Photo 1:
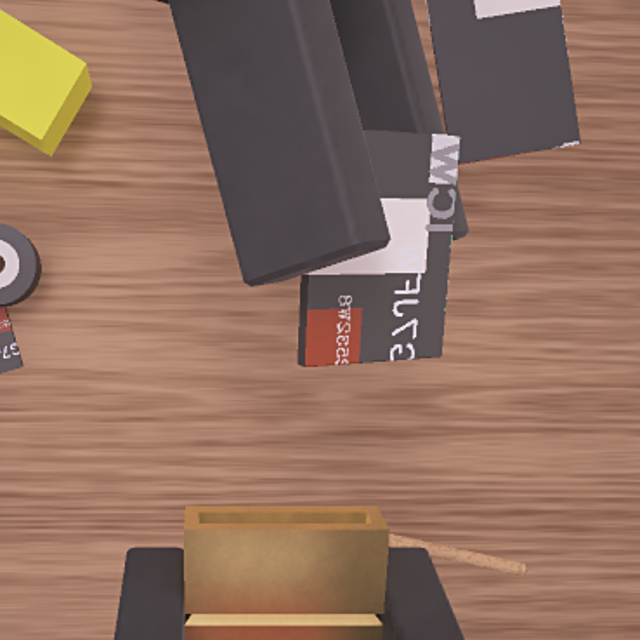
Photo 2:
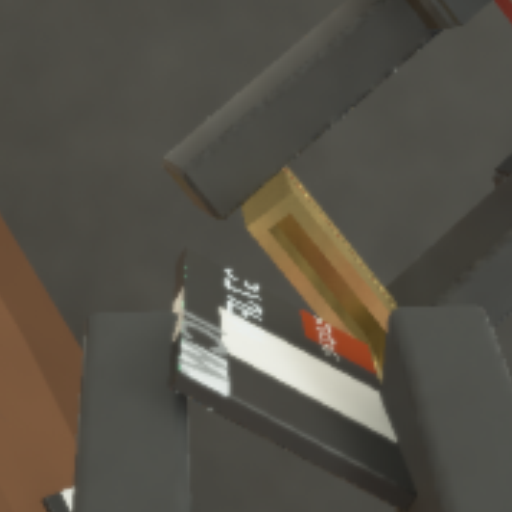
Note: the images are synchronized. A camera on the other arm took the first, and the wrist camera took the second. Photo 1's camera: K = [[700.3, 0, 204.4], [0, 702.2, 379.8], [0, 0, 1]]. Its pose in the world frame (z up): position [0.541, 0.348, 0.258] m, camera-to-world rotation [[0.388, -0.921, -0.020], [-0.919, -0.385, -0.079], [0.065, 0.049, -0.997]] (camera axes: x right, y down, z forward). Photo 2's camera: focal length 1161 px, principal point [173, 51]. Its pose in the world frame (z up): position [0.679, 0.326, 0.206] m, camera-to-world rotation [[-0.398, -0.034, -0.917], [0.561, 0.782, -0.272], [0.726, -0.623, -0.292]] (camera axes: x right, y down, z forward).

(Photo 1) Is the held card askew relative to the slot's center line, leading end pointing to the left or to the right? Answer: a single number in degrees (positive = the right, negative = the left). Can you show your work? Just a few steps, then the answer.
Leading end at [372, 361]
30 mm back along its center line: [385, 146]
If it were straight, that would be at [385, 146]
The difference has a component of 0.6 px to the right
At about 7.49 px/mm, that's 0.6 / 7.49 = 0.1 mm
Its rear end leans asin(0.1 / 30) = 0° that way
Final answer: 0

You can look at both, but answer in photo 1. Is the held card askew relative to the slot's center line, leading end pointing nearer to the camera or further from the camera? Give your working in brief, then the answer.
If it were straight, the held card would be seen about 77° from end-on
It's seen about 80° from end-on
Its rear end leans 80 - 77 = 3° further from the camera, so its leading end points nearer to the camera
Final answer: Nearer

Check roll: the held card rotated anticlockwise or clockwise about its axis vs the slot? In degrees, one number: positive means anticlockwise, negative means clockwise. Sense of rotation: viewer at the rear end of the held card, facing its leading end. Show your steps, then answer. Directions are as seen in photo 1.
Across its leading end, its midline runs from [301, 366] to [437, 356]
Matched to the slot, that would run from [290, 360] to [453, 361]
So it's rolled about 23° anticlockwise
Final answer: 23

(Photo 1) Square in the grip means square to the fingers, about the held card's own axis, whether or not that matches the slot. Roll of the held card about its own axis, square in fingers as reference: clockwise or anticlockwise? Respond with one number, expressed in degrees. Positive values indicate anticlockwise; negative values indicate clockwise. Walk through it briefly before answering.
Across its leading end, its midline runs from [301, 366] to [437, 356]
Square in the fingers, that would run from [333, 373] to [403, 350]
So it's rolled about 30° clockwise
Final answer: -30

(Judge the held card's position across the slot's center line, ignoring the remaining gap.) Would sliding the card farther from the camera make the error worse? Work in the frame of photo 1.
Yes

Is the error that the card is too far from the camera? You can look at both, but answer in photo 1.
Yes
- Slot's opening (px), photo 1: [283, 517]
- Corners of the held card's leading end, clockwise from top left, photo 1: [297, 365], [432, 354], [441, 357], [304, 367]
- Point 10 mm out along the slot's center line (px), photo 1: [285, 454]
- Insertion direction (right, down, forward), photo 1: [0.00, 0.97, 0.25]
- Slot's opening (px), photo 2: [337, 293]
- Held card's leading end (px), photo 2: [272, 303]
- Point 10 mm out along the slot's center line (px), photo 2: [348, 321]
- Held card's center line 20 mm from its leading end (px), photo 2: [284, 380]
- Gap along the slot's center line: 23.1 mm
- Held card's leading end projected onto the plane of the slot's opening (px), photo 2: [255, 240]
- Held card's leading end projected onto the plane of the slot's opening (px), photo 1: [363, 506]
